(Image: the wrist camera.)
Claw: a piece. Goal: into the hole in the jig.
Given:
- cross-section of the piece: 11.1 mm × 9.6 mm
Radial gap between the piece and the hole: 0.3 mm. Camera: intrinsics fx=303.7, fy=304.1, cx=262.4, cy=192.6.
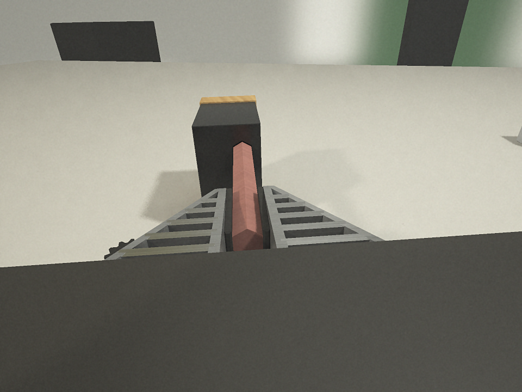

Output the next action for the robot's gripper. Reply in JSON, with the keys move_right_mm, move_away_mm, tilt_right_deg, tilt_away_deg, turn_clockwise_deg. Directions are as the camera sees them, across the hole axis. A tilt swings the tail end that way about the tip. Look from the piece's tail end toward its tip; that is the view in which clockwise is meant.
{"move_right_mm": 0.0, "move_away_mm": 0.0, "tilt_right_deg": 0, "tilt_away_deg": 0, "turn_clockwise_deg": 0}
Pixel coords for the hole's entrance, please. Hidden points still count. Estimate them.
x=242, y=150
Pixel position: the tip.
x=242, y=151
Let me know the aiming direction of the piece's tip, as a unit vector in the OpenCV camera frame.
[-0.08, -0.49, 0.87]
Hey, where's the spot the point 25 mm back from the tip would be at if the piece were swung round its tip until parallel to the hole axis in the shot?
x=243, y=171
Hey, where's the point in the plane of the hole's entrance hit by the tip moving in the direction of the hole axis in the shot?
x=242, y=150
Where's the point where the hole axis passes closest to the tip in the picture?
x=242, y=151
